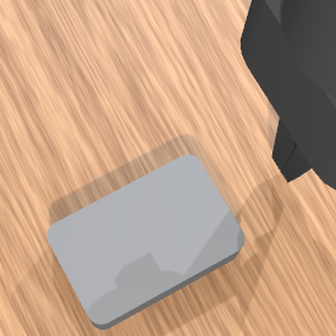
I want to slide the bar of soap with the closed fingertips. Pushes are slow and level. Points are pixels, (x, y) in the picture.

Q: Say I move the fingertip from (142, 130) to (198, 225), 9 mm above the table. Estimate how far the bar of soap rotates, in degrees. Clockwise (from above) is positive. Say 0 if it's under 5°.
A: 37

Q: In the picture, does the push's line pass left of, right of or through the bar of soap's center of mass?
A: Right of it

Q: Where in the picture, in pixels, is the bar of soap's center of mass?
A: (145, 242)

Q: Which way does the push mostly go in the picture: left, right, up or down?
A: down
